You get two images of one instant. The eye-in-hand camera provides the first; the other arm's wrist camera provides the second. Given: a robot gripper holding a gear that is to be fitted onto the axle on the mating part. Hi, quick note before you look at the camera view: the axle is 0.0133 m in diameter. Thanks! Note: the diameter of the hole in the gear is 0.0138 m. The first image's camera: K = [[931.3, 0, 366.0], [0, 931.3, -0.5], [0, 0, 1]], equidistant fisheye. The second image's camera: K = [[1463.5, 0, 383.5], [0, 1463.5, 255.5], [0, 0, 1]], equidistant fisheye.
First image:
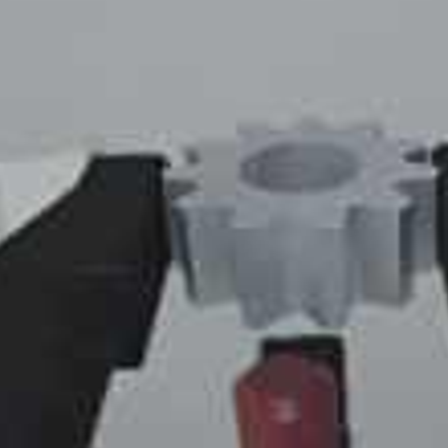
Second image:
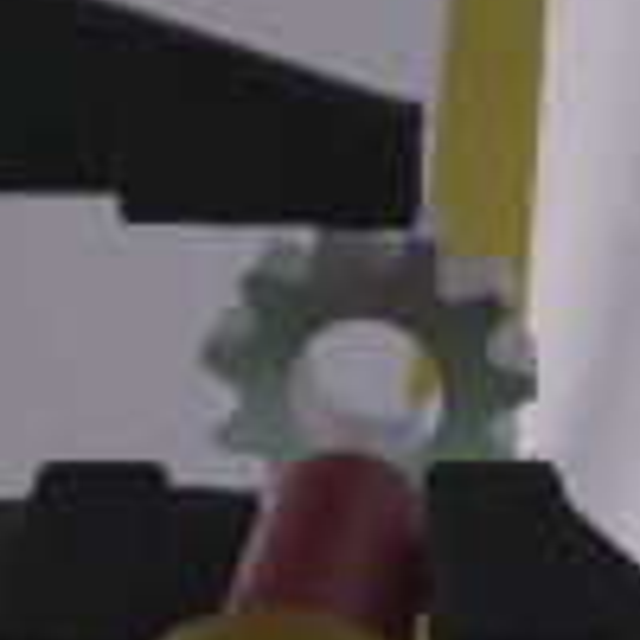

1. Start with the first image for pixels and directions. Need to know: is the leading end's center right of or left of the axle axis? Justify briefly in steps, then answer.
Leading end at (305,258), axle at (283,375)
Gap along the axis ≈ 17.6 mm
Pushed straight on, it lands at (313,378)
Its miss has a component of 29.9 px right
Scale that way ≈ 8.05 px/mm
Offset = 29.9 / 8.05 = 3.7 mm
=> Right
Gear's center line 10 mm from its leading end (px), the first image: (300,181)
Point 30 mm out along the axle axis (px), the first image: (265,159)
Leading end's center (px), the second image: (365,394)
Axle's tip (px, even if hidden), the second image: (350,517)
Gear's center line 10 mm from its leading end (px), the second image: (376,356)
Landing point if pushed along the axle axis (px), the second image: (340,474)
